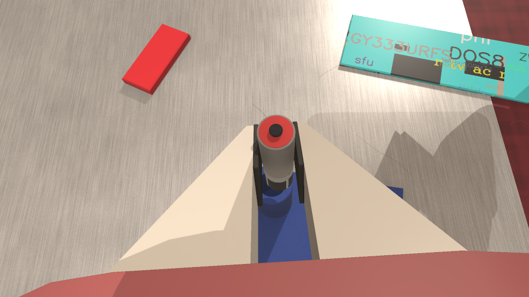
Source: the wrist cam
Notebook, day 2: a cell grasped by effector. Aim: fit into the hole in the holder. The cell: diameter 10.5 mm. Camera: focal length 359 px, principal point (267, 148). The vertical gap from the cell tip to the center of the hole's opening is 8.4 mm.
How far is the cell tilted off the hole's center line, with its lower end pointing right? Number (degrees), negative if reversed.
0
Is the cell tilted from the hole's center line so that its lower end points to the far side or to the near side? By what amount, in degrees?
far side, 1°
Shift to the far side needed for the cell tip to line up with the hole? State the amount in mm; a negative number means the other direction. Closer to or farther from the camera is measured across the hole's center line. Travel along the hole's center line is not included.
+0.5
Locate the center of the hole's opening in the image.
(272, 183)
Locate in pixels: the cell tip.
(279, 177)
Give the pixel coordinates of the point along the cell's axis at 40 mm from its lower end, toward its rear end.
(276, 137)
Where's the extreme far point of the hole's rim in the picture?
(270, 171)
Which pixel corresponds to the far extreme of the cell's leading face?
(277, 165)
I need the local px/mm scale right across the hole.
2.5
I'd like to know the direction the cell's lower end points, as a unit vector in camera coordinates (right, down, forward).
[0.05, 0.36, 0.93]
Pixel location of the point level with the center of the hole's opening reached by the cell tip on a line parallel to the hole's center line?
(279, 183)
